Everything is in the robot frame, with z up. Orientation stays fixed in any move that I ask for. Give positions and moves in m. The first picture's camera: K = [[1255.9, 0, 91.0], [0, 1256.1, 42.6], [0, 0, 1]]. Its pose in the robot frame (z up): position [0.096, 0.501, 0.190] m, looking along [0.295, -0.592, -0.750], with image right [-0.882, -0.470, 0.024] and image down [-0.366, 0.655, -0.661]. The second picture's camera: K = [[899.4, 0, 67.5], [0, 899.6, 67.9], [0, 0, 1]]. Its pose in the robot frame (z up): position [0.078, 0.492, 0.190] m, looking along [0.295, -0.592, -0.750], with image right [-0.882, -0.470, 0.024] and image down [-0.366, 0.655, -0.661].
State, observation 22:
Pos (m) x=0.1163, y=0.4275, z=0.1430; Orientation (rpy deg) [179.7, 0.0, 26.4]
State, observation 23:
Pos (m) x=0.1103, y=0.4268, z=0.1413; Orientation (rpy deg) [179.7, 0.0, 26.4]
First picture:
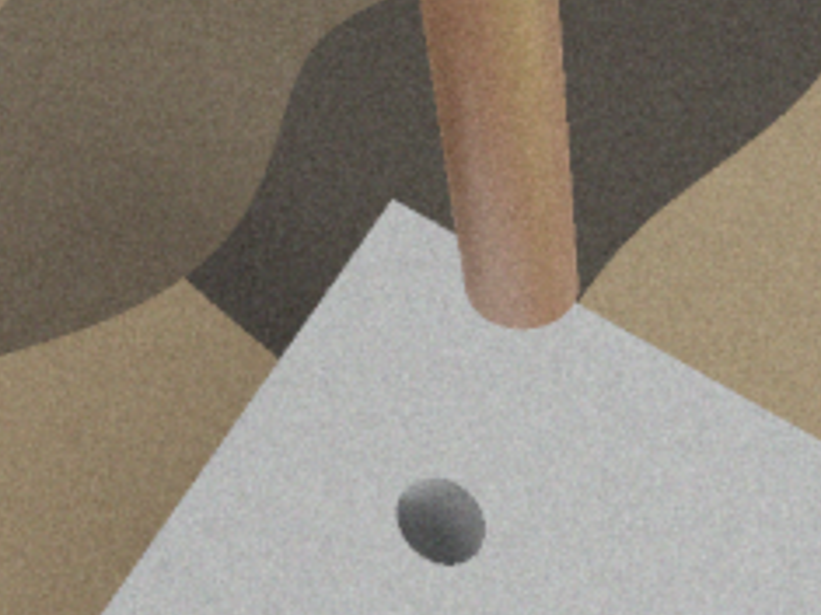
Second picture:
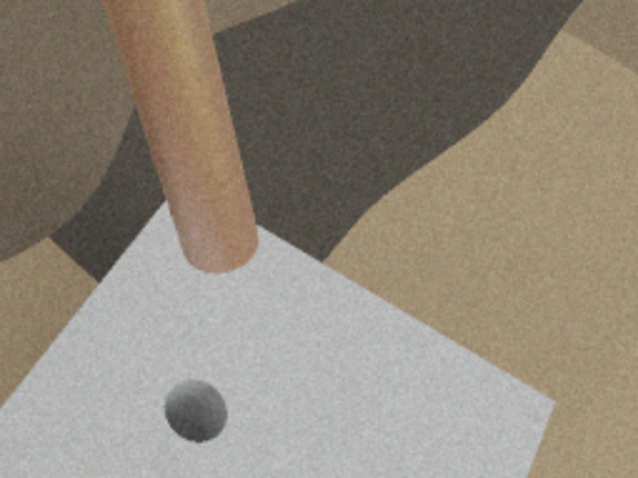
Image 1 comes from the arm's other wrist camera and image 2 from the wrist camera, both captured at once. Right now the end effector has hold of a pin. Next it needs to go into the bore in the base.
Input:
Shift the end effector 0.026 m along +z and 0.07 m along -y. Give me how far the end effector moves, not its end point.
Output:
x=0.0000, y=-0.0700, z=0.0260

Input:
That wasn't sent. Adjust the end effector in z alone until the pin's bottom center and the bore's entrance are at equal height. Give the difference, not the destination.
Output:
x=0.0000, y=0.0000, z=-0.0473

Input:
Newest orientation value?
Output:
[179.7, 0.0, 26.4]

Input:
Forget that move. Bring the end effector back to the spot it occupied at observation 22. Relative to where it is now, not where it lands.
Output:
x=0.0060, y=0.0007, z=0.0017
